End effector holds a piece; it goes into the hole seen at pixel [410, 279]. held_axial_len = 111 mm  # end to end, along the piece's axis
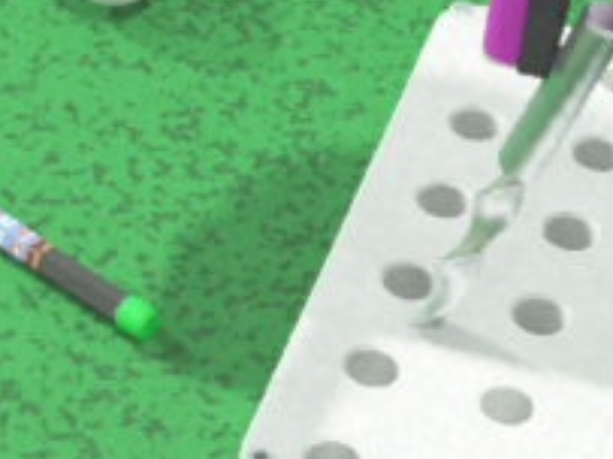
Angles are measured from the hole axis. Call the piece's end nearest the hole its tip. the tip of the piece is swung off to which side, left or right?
left

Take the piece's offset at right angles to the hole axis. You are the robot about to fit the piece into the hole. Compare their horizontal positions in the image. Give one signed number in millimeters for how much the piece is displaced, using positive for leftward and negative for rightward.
-5.0 mm

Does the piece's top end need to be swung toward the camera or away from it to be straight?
The top end needs to be swung away from the camera.

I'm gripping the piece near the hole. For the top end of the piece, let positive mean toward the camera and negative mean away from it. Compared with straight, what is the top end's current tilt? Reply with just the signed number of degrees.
9

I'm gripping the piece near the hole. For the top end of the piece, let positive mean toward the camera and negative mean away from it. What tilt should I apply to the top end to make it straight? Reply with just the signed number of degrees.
-9

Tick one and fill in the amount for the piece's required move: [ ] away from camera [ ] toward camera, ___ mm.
Away from camera, 14.6 mm
